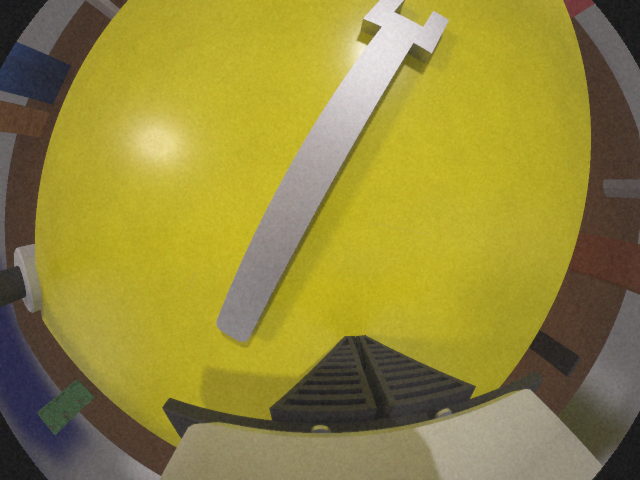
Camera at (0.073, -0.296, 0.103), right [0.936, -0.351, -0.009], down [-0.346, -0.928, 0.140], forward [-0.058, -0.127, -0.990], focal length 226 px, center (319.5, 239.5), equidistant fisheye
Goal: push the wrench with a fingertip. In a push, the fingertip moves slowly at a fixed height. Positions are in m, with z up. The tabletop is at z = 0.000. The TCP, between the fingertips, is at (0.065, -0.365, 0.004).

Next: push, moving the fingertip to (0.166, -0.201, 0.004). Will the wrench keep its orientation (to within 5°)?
No
